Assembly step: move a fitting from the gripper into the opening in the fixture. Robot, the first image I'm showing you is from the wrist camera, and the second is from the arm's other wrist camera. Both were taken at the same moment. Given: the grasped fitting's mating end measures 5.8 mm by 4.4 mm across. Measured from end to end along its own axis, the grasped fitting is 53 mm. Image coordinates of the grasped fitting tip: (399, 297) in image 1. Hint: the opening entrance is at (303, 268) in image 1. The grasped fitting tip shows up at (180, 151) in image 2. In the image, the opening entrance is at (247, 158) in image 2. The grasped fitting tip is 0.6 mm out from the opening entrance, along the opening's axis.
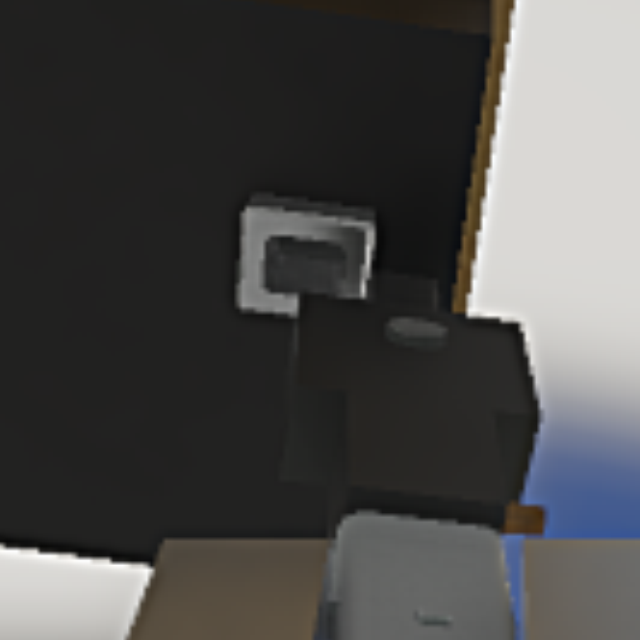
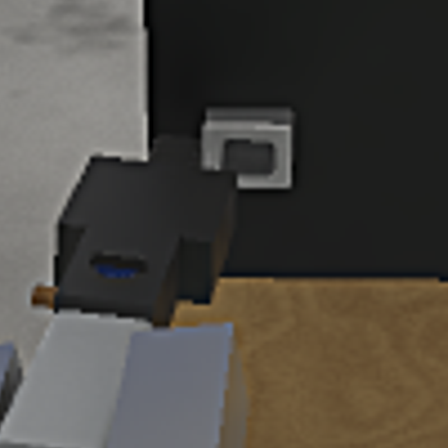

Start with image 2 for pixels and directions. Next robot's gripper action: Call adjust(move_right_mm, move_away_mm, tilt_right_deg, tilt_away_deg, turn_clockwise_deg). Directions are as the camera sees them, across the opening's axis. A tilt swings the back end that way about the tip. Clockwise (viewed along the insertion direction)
adjust(8.2, 0.0, 6, 4, -3)
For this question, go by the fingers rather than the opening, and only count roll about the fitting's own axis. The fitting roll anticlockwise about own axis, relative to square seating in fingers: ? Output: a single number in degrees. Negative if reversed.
-11
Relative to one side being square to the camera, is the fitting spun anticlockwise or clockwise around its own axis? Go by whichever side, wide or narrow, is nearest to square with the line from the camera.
Anticlockwise
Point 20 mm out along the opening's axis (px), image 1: (269, 368)
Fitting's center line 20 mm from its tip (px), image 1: (408, 425)
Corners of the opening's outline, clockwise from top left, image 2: (220, 139), (274, 140), (274, 176), (220, 175)
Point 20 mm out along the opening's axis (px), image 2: (234, 267)
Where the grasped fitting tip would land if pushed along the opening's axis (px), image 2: (180, 149)
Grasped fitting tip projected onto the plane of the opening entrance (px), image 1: (399, 294)
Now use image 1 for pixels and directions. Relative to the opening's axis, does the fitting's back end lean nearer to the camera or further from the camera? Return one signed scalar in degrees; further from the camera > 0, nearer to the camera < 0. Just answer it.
4
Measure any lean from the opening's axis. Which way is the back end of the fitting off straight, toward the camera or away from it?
Away from the camera, by 4°.
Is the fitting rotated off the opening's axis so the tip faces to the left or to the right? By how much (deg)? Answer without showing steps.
Left, 6°
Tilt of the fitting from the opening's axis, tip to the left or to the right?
Left
